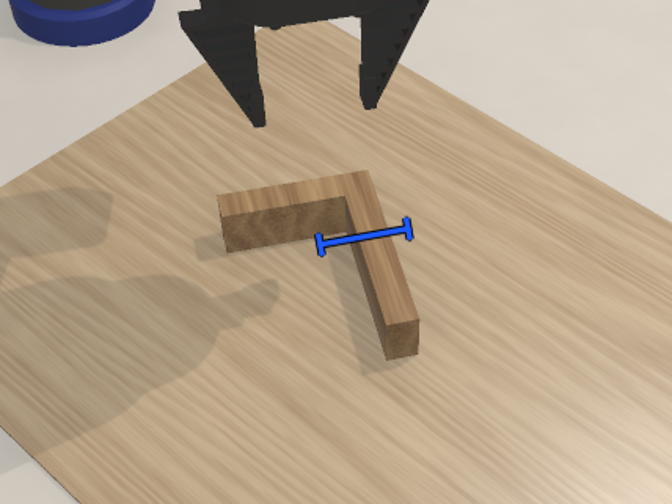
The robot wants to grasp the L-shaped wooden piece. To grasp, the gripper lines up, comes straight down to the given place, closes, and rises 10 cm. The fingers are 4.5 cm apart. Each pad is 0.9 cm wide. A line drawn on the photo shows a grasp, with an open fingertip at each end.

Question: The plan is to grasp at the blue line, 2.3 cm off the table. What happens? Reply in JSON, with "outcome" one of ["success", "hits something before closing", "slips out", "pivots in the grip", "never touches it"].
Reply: {"outcome": "success"}
